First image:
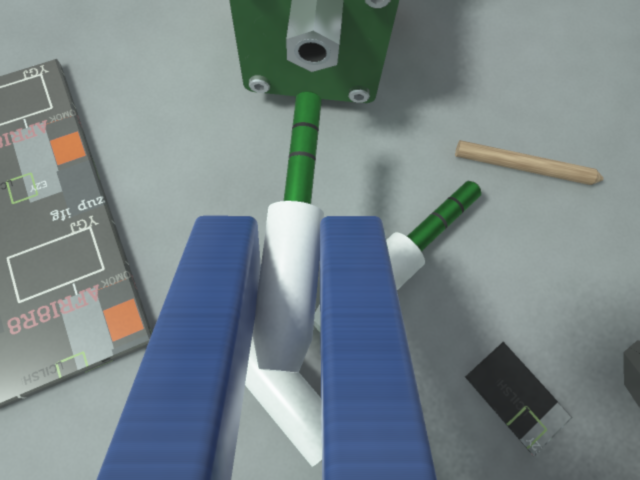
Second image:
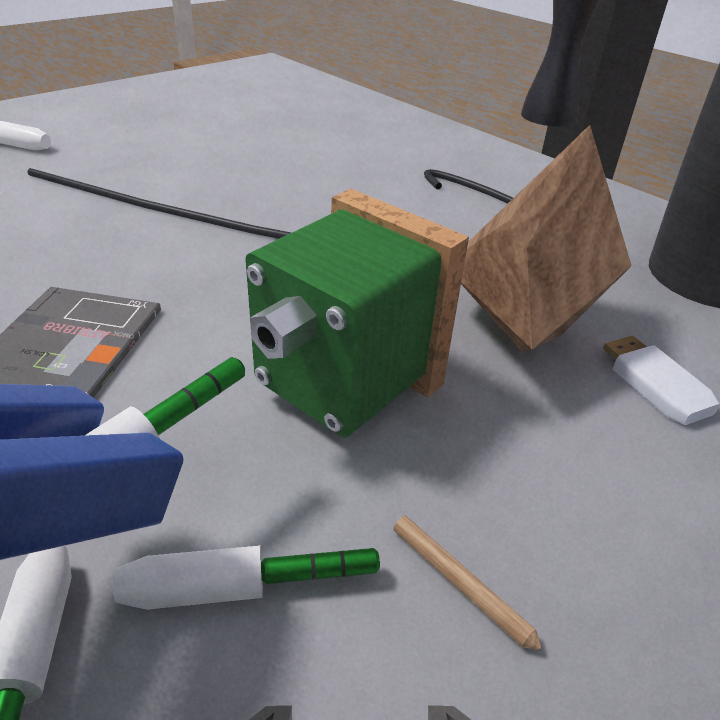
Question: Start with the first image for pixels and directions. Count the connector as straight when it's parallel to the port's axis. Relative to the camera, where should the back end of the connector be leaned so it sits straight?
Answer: Toward the camera
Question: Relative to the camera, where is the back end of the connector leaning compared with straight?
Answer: Away from the camera
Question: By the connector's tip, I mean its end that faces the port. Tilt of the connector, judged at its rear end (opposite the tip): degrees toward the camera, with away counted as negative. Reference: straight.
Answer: -2.8°
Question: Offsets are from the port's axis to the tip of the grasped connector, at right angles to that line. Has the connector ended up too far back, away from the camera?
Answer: Yes
